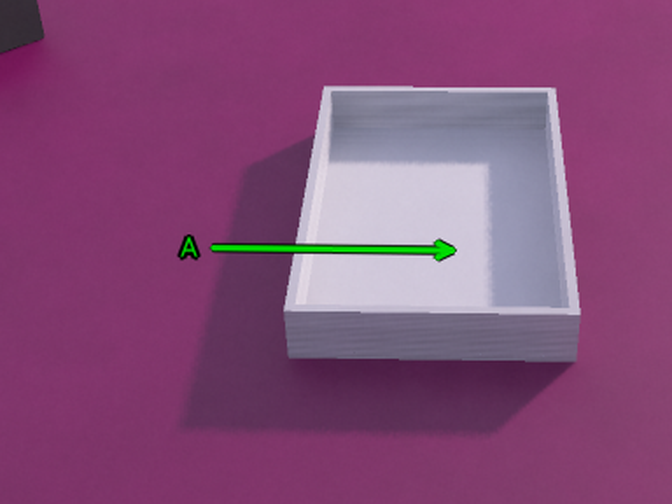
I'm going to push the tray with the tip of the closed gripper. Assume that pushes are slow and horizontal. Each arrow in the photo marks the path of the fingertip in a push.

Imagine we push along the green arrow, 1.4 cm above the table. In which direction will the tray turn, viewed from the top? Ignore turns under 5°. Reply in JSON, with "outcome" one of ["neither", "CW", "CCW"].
{"outcome": "CCW"}
